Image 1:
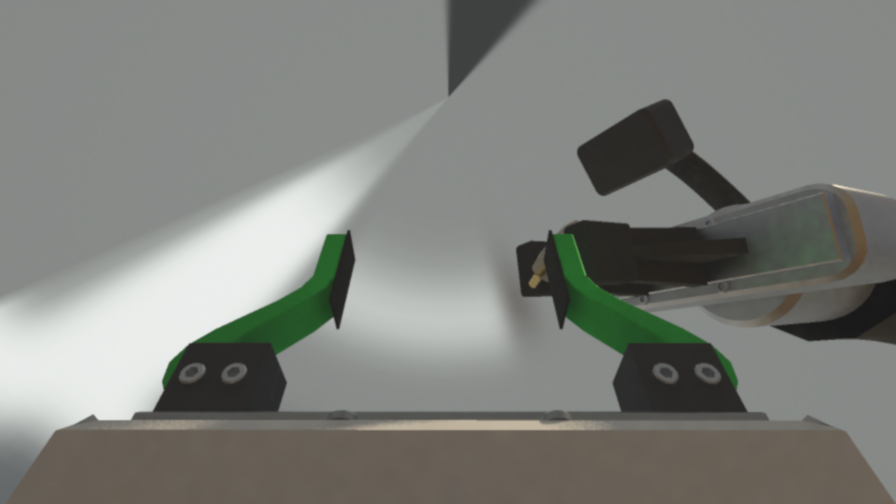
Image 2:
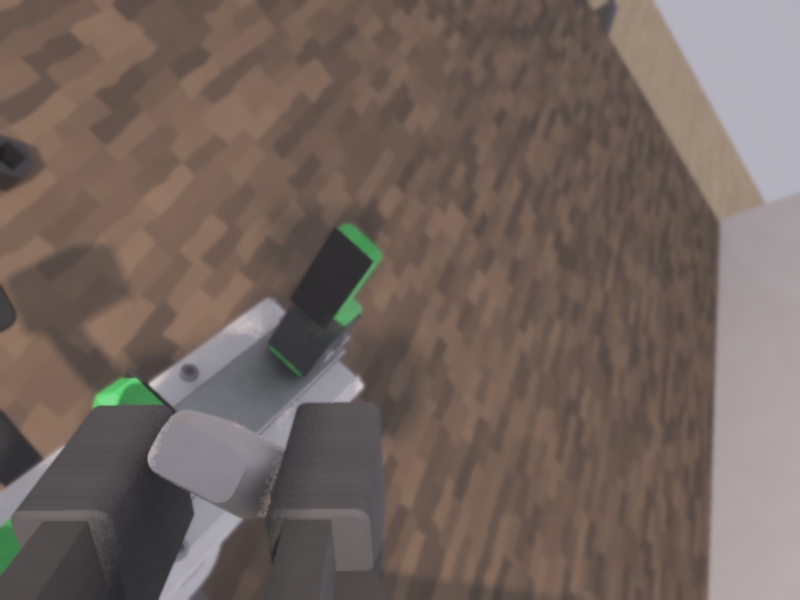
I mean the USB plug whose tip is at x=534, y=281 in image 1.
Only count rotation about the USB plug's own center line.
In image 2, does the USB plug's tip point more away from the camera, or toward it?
Away
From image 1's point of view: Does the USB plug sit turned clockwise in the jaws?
No
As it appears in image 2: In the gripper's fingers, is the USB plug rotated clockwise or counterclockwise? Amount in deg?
25° clockwise
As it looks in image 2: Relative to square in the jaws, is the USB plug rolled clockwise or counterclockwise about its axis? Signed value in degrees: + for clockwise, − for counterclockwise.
25
